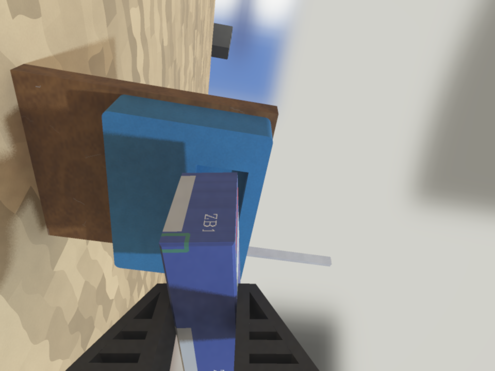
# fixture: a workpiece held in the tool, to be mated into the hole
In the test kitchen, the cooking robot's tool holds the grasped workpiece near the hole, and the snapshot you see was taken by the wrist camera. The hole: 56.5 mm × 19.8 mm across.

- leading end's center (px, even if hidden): [215, 238]
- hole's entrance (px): [214, 225]
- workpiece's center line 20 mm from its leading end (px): [210, 281]
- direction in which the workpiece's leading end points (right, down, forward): [-0.01, -0.51, 0.86]
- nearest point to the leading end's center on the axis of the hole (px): [209, 258]
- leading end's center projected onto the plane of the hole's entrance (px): [219, 206]
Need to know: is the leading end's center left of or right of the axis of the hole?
right
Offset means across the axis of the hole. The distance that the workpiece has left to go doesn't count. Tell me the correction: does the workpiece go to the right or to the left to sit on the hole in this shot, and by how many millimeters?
To the left, 1.0 millimeters
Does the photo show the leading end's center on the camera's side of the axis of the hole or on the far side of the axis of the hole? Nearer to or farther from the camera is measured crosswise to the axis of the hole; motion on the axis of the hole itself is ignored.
camera's side
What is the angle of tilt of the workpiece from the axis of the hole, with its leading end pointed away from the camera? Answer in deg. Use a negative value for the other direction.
3
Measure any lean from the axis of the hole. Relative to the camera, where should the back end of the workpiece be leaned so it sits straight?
Away from the camera
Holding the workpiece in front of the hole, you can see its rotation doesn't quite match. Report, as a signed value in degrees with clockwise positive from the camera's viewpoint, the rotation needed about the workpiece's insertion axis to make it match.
+10 degrees
